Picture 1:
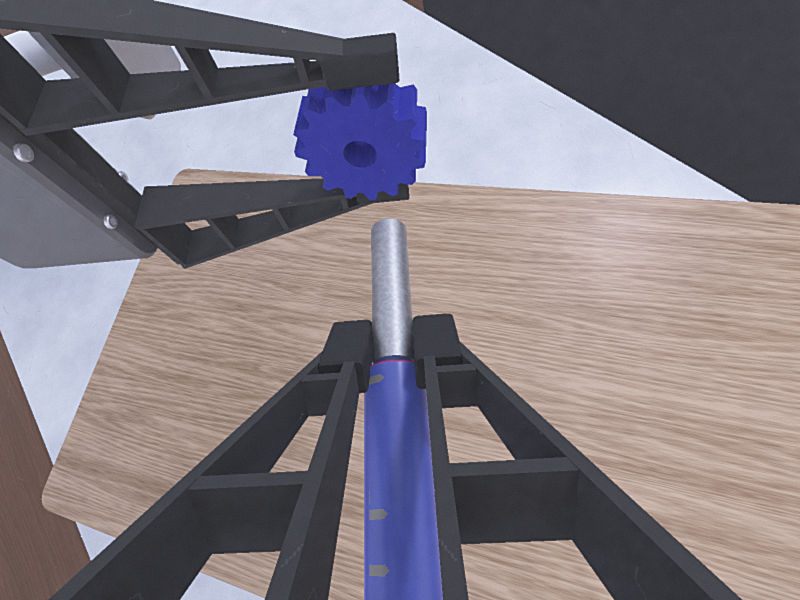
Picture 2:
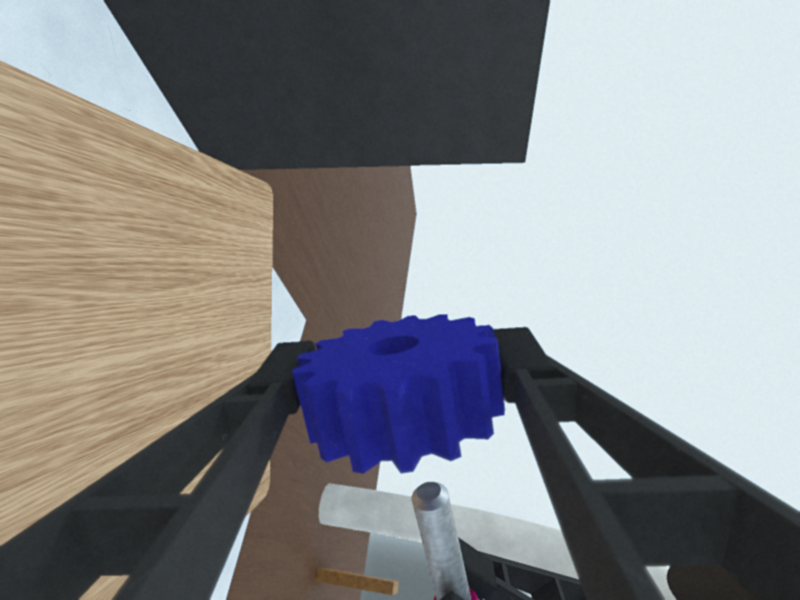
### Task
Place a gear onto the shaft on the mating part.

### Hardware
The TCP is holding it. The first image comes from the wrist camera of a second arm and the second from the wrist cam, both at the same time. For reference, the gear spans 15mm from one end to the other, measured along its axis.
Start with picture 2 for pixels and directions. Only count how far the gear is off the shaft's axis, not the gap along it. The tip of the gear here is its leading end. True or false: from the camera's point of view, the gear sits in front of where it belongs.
True
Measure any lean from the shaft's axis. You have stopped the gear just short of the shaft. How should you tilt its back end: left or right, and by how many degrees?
Left, 3°
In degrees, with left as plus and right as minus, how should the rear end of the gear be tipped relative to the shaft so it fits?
+3°
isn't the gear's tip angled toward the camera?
yes
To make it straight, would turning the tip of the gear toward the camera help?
No
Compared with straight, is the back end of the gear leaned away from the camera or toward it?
Away from the camera
